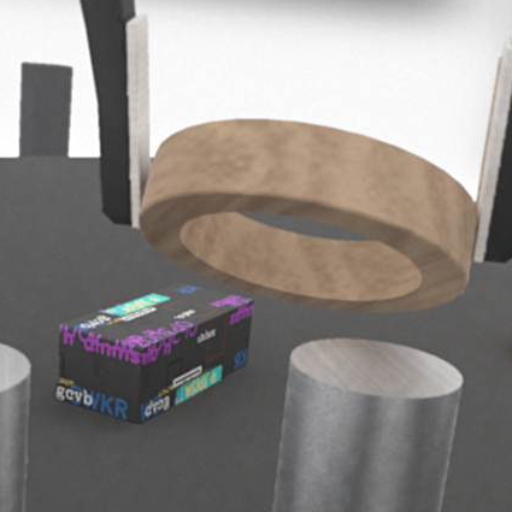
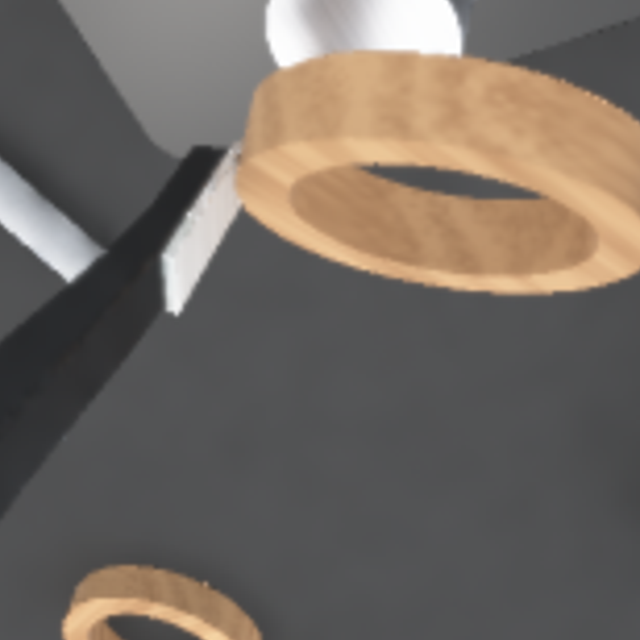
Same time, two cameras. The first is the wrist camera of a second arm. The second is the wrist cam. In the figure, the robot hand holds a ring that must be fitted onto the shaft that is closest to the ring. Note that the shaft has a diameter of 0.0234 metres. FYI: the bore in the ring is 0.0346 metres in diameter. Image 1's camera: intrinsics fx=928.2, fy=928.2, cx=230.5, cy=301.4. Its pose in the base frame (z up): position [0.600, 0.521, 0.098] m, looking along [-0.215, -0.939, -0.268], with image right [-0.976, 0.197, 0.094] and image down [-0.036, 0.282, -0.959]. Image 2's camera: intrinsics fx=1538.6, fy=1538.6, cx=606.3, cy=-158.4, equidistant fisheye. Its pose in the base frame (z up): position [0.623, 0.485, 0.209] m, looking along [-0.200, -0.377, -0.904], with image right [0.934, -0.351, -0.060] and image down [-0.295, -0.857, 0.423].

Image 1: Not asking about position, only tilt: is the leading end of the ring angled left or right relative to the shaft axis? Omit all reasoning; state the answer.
left

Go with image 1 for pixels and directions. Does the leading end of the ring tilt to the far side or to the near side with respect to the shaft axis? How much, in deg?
near side, 30°

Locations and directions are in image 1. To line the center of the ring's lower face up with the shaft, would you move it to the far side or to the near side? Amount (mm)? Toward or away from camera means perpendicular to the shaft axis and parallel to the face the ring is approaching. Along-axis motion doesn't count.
near side, 6 mm

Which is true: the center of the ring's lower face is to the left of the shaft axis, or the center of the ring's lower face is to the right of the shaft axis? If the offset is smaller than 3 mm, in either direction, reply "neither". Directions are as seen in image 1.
left

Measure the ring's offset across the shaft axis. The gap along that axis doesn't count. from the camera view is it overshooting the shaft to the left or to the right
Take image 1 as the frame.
to the left
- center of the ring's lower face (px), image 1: (298, 260)
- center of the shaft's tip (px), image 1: (375, 365)
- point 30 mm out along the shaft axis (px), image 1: (407, 146)
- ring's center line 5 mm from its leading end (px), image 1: (305, 228)
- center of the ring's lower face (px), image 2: (456, 143)
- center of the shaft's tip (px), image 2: (362, 36)
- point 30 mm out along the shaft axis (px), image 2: (306, 191)
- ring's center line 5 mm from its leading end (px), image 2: (449, 184)
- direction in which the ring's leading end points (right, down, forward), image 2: [0.10, -0.82, 0.56]
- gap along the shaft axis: 12 mm
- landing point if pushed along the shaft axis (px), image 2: (470, 84)
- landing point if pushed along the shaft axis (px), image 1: (289, 340)

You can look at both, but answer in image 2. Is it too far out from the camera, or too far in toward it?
Too far out from the camera, 2 mm.

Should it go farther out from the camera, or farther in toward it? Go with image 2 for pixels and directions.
Farther in toward the camera, 2 mm.
